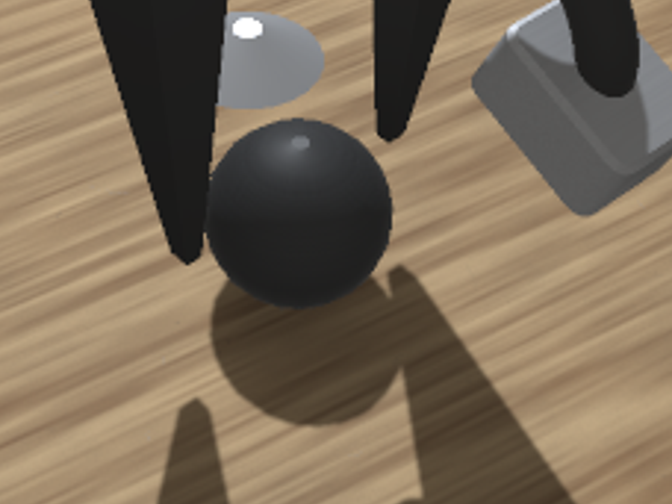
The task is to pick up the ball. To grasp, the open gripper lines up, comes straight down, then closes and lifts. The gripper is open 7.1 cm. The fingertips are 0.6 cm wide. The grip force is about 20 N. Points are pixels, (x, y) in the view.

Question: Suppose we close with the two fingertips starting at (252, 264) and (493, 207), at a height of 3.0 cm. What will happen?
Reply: A finger hits the ball on the way in.
